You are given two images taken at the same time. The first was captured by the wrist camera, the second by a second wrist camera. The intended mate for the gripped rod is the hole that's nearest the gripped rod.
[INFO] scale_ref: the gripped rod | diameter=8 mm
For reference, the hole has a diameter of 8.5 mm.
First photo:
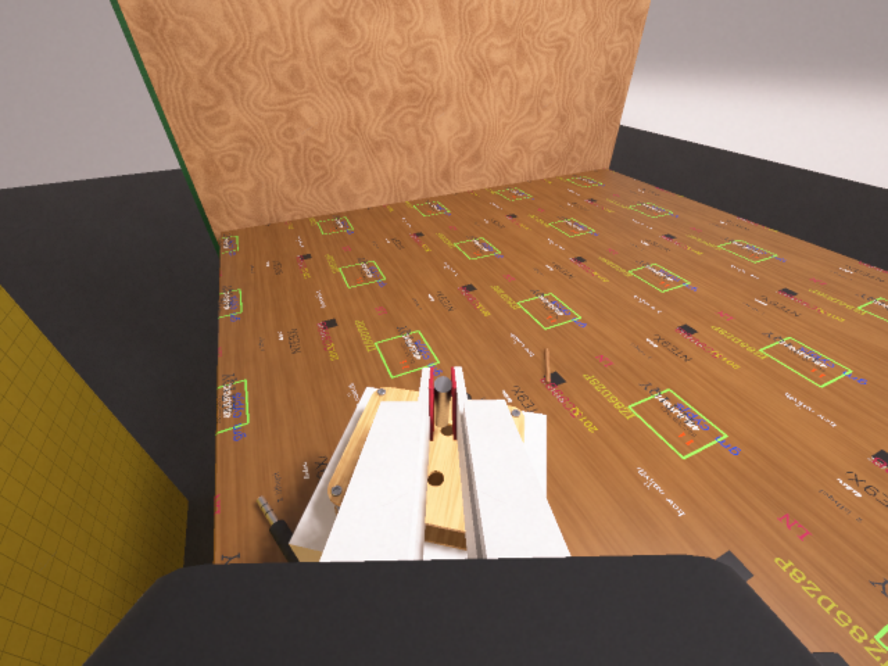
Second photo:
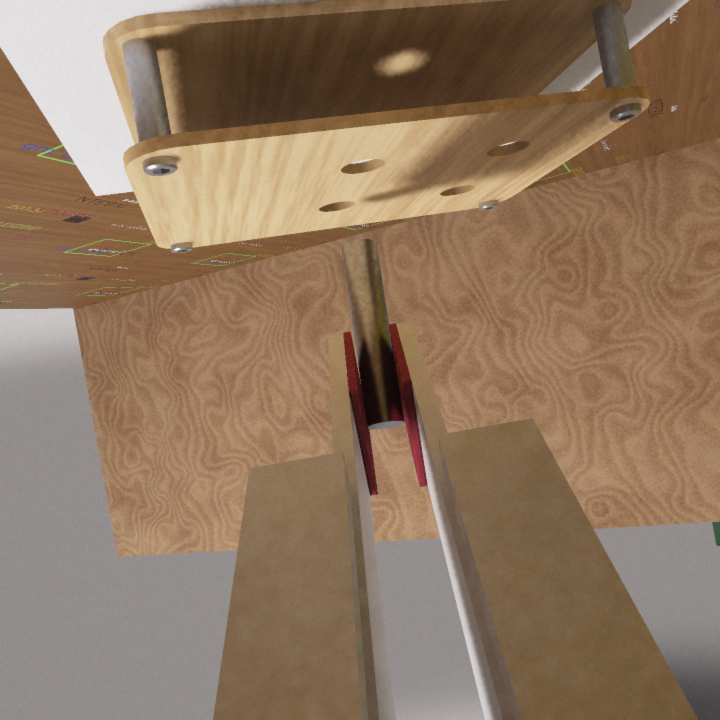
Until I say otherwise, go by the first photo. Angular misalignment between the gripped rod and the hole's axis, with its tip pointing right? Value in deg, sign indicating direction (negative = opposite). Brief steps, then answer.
Tip at (441, 420)
30 mm back along its center line: (442, 395)
If it were straight, that would be at (440, 380)
The difference has a component of 1.9 px right
At about 2.13 px/mm, that's 1.9 / 2.13 = 0.9 mm
Its tail end leans asin(0.9 / 30) = 2° that way, so its tip points left
Answer: -2

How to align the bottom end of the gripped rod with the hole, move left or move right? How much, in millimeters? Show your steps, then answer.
Tip at (441, 420), hole at (447, 429)
Gap along the axis ≈ 10.2 mm
Pushed straight in, it lands at (441, 432)
Its miss has a component of 6.2 px left
Scale that way ≈ 1.83 px/mm
Offset = 6.2 / 1.83 = 3.4 mm
Answer: 3.4 mm right

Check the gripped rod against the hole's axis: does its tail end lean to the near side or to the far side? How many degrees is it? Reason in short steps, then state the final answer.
If it were straight, the gripped rod would be seen about 38° from end-on
It's seen about 22° from end-on
Its tail end leans 38 - 22 = 16° to the near side, so its tip points to the far side
Answer: 16° to the near side
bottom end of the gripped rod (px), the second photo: (359, 246)
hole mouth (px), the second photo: (336, 206)
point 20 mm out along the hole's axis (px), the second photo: (352, 293)
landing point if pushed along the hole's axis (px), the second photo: (351, 202)

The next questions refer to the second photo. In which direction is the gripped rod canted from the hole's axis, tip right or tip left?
right
